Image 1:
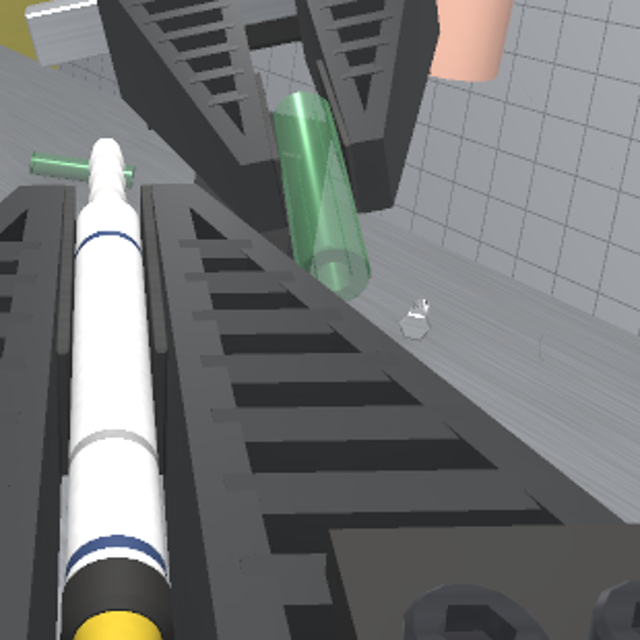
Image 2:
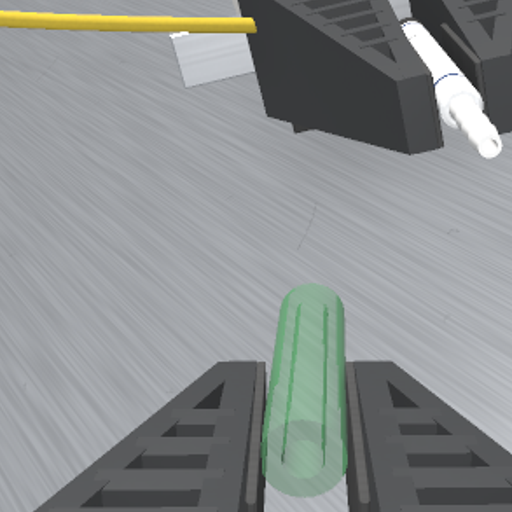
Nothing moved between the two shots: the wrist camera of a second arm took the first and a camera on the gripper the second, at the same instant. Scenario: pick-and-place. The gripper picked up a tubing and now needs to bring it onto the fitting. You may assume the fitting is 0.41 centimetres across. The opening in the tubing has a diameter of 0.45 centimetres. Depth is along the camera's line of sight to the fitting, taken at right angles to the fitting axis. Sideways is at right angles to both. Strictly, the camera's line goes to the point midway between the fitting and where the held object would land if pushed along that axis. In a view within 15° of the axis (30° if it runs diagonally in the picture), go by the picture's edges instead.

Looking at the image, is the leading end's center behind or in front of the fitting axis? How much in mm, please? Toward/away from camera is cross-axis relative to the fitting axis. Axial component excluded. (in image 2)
Behind, 14 mm
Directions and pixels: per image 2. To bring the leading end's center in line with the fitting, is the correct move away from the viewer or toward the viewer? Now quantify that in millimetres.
Toward, 14 mm
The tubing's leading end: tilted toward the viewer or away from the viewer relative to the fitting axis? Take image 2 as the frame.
Away
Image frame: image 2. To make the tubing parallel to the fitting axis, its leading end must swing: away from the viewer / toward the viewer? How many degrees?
Toward, 7 degrees
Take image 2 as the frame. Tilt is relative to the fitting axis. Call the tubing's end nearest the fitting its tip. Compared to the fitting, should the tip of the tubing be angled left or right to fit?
Left.
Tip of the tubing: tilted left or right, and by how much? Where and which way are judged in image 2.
Right by 3°
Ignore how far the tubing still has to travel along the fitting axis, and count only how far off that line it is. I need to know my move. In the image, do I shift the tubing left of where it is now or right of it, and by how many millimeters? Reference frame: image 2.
Right of it, 31 mm
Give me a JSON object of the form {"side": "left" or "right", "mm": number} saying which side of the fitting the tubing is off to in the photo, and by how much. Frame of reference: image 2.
{"side": "left", "mm": 31}
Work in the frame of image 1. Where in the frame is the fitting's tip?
[106, 150]
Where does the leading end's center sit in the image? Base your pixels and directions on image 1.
[334, 276]
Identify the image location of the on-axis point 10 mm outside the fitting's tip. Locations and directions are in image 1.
[105, 118]
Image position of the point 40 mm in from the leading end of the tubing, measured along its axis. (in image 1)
[303, 121]
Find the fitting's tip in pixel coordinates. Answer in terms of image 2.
[490, 146]
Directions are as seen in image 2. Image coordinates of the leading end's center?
[312, 313]
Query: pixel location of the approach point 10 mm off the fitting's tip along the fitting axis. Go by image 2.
[508, 170]
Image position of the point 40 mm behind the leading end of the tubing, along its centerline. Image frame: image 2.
[303, 453]
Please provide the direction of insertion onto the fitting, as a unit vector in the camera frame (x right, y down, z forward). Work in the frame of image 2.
[-0.08, -0.46, 0.88]
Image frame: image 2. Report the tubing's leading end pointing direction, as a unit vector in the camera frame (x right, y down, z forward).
[0.00, -0.38, 0.93]
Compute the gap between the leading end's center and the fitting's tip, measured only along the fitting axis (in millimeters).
1 mm
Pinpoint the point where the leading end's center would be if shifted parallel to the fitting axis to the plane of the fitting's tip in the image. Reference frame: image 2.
[311, 310]
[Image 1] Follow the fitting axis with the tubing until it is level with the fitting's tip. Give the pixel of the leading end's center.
[335, 280]
